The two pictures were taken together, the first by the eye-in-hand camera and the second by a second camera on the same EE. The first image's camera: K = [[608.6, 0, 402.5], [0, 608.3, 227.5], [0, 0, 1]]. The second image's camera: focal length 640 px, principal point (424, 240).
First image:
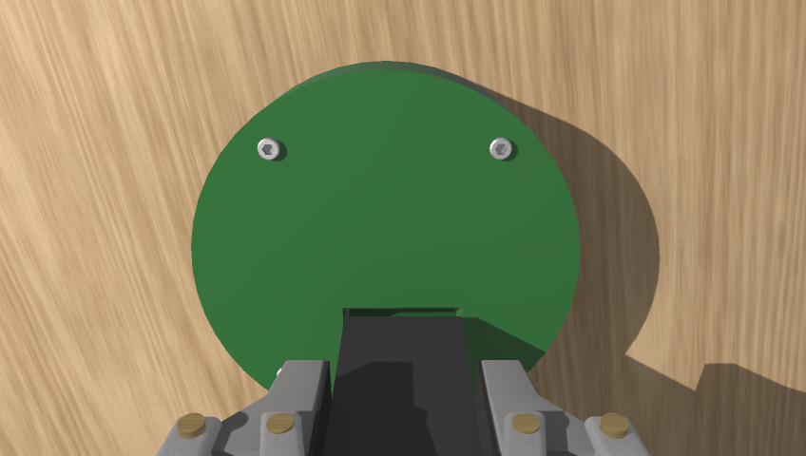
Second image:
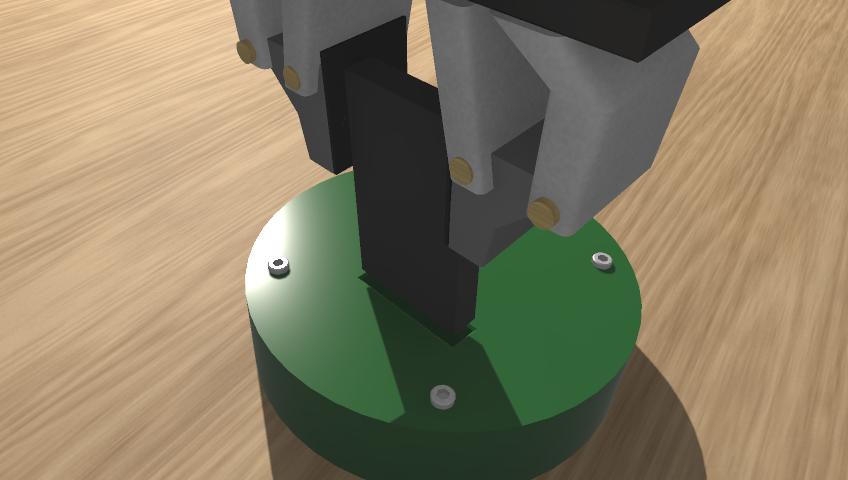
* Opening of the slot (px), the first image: (402, 321)
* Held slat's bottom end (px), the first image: (403, 326)
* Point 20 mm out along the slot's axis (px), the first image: (403, 364)
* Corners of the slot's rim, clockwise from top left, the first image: (344, 309), (460, 309), (459, 333), (345, 334)
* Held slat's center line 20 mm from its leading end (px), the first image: (403, 377)
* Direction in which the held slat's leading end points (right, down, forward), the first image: [0.00, -0.43, 0.90]
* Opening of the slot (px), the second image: (415, 302)
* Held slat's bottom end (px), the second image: (416, 293)
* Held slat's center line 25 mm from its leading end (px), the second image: (415, 211)
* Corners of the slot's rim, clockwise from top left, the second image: (360, 277), (382, 264), (473, 329), (452, 345)
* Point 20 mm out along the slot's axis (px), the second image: (420, 236)
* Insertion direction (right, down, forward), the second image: [-0.07, 0.77, 0.63]
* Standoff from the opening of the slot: 2.9 mm
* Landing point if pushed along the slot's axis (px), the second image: (415, 302)
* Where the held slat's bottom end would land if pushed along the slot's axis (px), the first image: (402, 321)
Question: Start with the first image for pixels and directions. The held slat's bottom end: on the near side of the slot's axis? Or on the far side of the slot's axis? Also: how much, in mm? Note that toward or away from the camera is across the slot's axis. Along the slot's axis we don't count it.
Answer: Near side, 0.1 mm
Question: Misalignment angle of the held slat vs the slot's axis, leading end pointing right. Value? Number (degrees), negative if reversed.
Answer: 0
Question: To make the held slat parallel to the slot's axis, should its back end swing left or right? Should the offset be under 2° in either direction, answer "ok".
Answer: ok
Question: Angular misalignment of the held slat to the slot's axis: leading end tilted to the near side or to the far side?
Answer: Near side
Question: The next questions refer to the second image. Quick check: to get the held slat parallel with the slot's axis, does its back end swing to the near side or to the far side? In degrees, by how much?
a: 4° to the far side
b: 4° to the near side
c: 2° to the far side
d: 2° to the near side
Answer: a
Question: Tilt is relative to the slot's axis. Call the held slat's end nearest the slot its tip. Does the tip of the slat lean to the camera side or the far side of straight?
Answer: It leans to the far side, by 4°.
